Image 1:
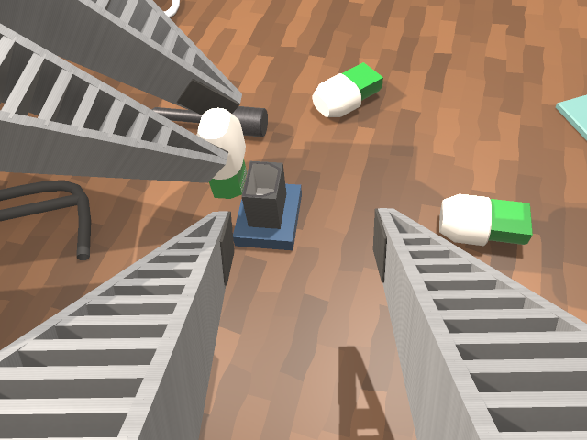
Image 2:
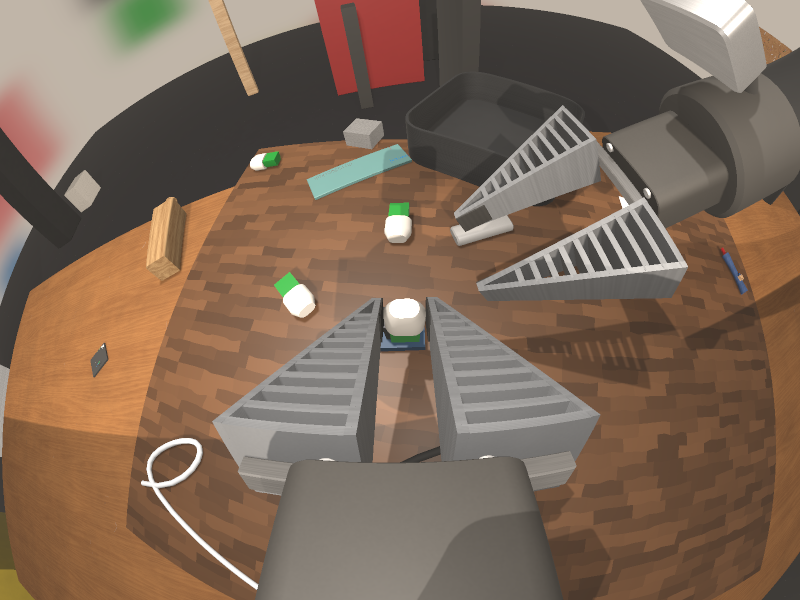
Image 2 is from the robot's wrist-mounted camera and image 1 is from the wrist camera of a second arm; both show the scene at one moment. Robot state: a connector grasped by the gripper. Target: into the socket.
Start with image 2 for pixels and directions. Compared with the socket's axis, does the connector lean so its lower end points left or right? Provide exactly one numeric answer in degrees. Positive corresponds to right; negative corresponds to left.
-4
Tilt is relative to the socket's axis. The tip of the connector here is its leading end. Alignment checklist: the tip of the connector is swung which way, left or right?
left
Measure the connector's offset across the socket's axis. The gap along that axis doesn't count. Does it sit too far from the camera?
No.
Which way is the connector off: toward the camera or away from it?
Toward the camera, 11.8 mm.
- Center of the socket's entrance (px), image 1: [262, 179]
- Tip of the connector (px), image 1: [231, 182]
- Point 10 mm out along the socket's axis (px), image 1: [259, 161]
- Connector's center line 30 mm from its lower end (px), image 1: [216, 129]
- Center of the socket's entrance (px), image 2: [398, 316]
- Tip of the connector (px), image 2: [405, 333]
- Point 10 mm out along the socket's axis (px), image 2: [396, 309]
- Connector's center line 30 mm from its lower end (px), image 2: [404, 310]
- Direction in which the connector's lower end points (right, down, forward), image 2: [0.03, 0.45, 0.89]
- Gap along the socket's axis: 2.0 mm
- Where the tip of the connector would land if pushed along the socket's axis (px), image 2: [405, 334]
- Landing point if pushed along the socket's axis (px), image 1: [232, 186]
